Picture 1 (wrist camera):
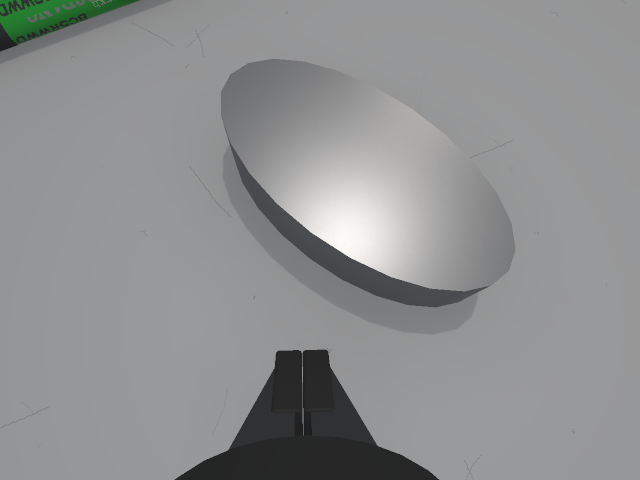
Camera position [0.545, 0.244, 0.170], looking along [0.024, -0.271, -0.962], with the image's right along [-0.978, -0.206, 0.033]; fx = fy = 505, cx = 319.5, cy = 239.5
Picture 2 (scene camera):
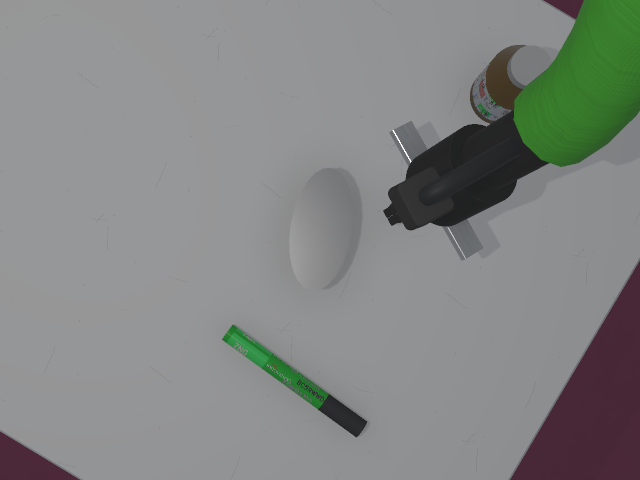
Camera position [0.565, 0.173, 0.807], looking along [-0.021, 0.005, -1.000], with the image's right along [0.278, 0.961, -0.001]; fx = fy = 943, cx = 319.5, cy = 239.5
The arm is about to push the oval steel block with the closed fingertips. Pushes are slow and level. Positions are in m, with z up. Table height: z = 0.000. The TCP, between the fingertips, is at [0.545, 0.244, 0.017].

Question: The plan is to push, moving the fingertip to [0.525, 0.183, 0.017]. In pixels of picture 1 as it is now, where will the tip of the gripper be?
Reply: [403, 203]

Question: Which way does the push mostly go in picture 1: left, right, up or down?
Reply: up

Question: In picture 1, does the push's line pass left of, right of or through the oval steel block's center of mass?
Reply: Right of it

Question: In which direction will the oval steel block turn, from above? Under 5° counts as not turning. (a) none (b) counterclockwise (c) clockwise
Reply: b
